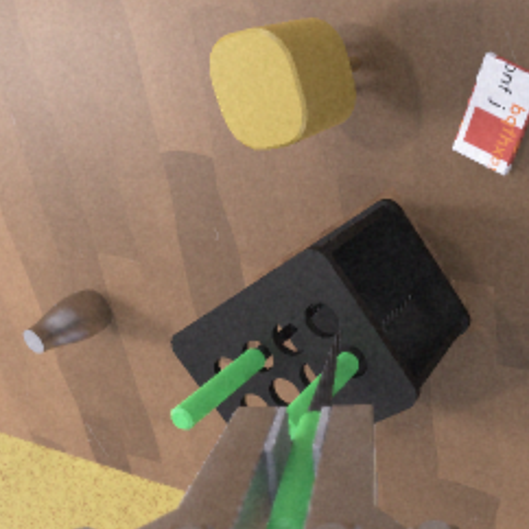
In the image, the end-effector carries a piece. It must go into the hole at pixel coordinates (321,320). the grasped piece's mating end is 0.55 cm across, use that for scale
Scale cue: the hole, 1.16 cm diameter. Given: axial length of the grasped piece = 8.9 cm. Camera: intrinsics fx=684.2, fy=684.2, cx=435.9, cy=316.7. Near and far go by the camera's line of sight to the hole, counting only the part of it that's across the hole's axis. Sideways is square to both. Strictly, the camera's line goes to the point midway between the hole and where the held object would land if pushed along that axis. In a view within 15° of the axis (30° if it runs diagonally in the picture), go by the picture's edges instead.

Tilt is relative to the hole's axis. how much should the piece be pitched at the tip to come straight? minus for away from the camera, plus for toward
+18°
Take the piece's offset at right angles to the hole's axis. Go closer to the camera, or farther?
Farther.
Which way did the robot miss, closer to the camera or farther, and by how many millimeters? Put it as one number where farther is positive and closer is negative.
-5.0 mm
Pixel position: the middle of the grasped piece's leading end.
[339, 331]
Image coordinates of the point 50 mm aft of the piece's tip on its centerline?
[316, 421]
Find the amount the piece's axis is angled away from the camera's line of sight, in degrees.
24 deg
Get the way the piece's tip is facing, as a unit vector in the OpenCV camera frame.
[-0.03, -0.38, 0.92]
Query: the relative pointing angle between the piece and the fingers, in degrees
0 deg
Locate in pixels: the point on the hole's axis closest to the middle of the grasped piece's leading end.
[315, 325]
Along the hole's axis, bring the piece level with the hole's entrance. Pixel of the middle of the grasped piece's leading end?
[345, 326]
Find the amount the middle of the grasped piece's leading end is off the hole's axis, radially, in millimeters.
7.8 mm
